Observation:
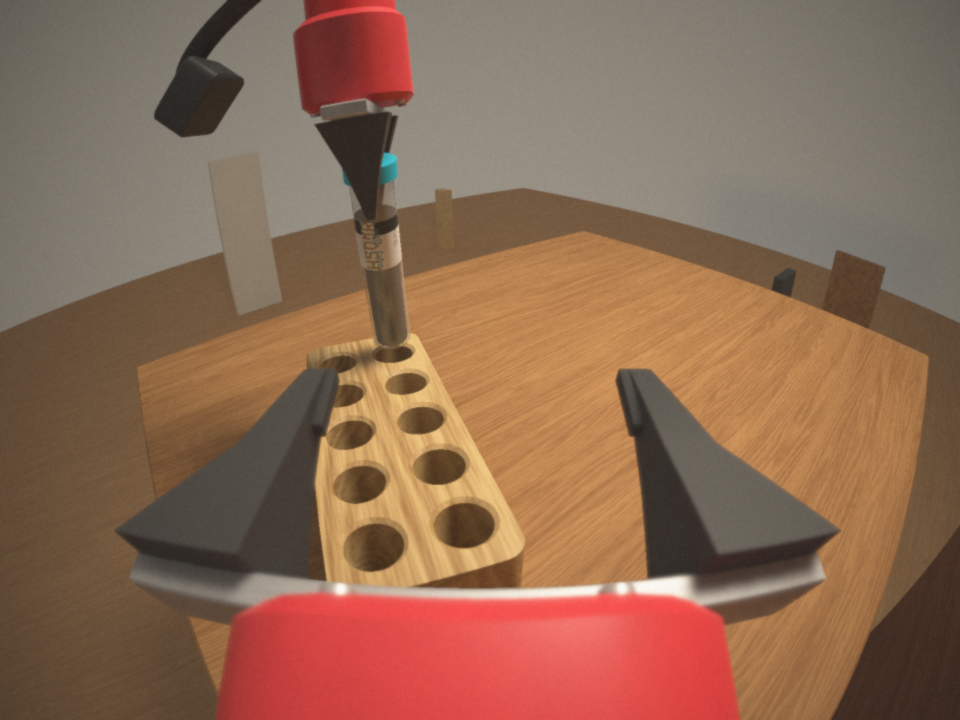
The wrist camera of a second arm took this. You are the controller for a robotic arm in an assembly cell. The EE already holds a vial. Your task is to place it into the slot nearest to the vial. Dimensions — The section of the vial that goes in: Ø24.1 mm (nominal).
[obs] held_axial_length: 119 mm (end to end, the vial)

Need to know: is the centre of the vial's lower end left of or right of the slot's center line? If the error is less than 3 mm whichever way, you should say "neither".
neither
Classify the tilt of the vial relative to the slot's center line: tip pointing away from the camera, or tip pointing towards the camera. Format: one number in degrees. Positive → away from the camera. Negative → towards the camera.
12
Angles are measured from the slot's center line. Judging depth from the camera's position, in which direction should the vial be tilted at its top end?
Away from the camera's position
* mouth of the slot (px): (393, 352)
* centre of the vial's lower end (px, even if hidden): (392, 338)
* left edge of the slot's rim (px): (374, 354)
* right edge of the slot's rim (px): (412, 349)
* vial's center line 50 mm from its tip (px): (382, 272)
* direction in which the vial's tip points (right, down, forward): [0.00, 0.74, 0.67]
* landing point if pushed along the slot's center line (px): (394, 352)
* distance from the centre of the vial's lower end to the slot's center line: 0.2 mm
